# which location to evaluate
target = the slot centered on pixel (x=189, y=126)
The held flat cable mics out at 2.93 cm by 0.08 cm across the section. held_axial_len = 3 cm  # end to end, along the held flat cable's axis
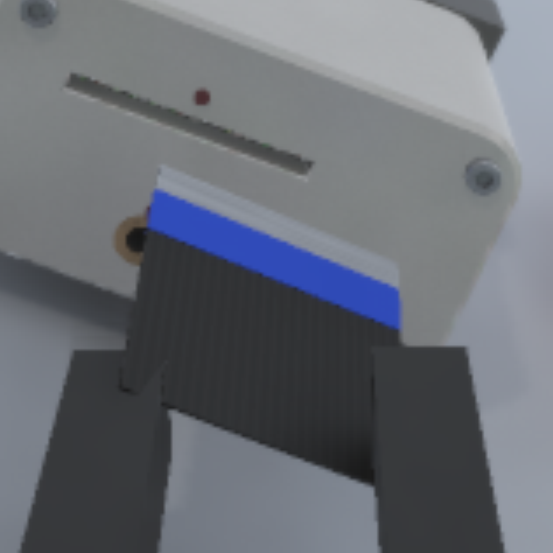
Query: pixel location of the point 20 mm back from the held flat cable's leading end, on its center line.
(271, 357)
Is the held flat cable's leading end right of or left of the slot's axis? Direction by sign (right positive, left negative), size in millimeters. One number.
11.3
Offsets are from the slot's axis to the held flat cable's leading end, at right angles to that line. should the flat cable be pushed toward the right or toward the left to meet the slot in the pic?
toward the left
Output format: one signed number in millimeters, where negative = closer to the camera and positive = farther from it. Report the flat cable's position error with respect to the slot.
3.7
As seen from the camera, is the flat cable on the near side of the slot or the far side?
far
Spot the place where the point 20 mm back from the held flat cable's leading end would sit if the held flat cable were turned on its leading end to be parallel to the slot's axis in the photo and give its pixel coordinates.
(275, 324)
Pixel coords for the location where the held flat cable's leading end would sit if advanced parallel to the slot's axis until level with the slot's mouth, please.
(281, 163)
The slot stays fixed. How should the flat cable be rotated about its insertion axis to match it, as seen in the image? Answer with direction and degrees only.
counterclockwise 5 degrees
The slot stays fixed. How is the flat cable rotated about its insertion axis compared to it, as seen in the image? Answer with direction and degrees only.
clockwise 5 degrees
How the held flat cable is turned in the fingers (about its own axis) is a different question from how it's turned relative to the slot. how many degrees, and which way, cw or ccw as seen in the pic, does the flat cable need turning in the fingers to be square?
28° ccw
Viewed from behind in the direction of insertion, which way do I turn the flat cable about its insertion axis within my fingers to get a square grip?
Anticlockwise
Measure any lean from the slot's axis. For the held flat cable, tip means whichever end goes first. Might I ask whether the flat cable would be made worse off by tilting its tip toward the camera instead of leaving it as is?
Yes
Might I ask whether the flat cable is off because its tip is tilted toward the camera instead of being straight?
Yes
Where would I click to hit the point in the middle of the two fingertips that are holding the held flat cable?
(271, 389)
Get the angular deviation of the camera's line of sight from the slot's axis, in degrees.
27
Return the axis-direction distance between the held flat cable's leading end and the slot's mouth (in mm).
12.1
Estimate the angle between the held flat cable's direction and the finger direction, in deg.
11
